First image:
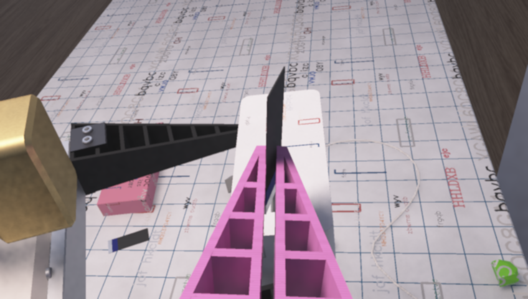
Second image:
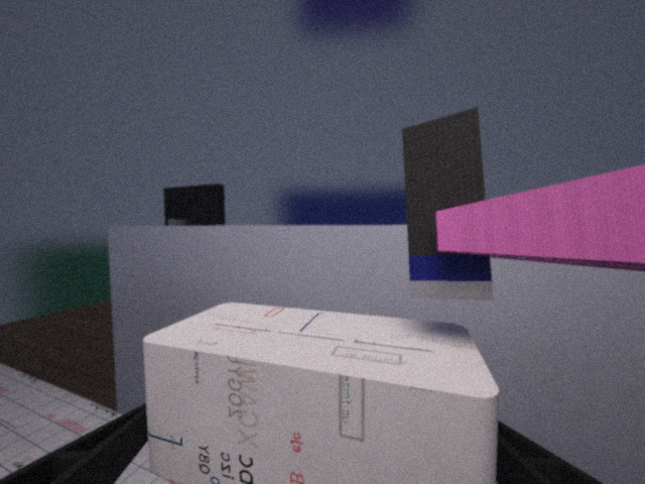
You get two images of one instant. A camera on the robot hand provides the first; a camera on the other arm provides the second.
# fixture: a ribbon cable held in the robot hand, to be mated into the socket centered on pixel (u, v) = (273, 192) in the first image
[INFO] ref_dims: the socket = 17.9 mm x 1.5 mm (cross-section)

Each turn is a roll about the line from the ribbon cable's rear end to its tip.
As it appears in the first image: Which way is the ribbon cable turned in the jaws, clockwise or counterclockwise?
clockwise
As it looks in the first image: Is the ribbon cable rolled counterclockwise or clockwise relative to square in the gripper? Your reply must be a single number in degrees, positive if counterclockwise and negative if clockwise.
-15
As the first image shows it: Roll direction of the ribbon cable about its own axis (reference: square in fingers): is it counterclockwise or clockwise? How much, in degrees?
clockwise, 15°
